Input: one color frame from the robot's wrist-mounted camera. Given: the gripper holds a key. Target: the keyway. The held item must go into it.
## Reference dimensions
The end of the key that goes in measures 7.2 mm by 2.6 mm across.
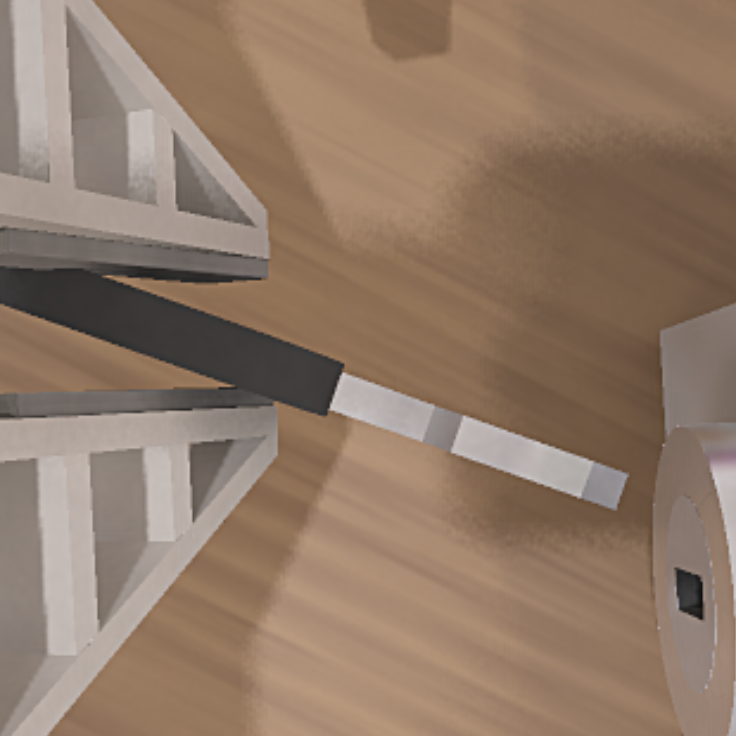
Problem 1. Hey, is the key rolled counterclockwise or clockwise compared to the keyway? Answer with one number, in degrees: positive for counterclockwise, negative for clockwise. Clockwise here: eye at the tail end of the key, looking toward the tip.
-2
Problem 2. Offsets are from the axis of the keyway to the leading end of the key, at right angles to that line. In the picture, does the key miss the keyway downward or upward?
It misses upward in the picture.
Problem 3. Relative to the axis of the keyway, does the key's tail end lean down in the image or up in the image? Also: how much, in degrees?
Up, 23 degrees
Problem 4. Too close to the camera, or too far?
Too far.
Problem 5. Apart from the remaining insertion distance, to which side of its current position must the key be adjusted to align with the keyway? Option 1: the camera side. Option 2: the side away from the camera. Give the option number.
1
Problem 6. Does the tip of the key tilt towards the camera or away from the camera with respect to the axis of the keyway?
Away
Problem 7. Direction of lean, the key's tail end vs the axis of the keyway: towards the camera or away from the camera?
Towards
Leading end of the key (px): (618, 491)
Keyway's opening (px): (689, 593)
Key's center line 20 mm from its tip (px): (344, 394)
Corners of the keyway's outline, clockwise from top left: (675, 567), (702, 576), (705, 621), (677, 609)
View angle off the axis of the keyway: 77 degrees
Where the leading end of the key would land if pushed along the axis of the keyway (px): (672, 487)
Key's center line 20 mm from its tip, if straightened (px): (328, 509)
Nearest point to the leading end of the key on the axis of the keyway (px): (634, 597)
